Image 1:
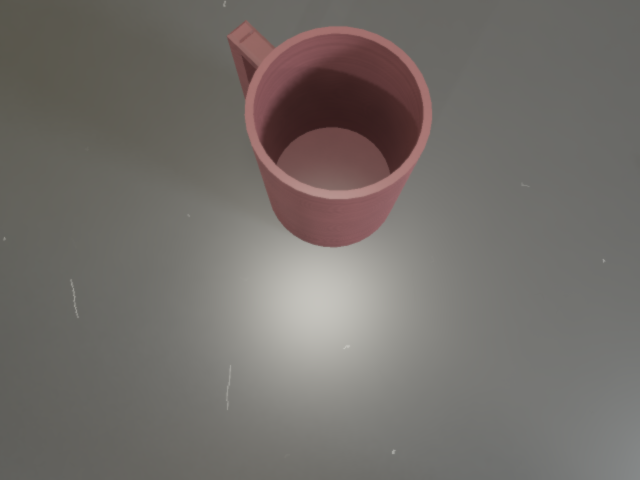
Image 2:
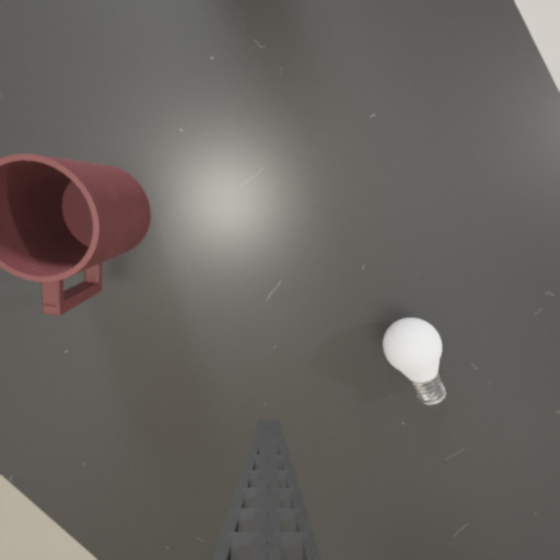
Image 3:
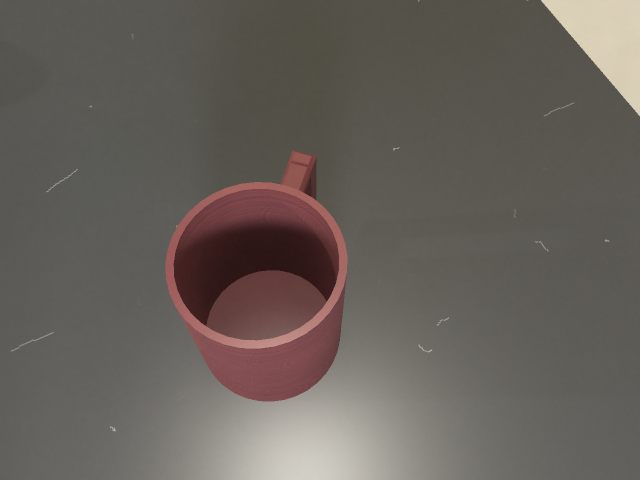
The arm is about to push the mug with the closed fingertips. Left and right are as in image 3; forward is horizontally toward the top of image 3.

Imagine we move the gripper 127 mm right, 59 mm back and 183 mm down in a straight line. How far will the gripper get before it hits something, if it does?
About 202 mm
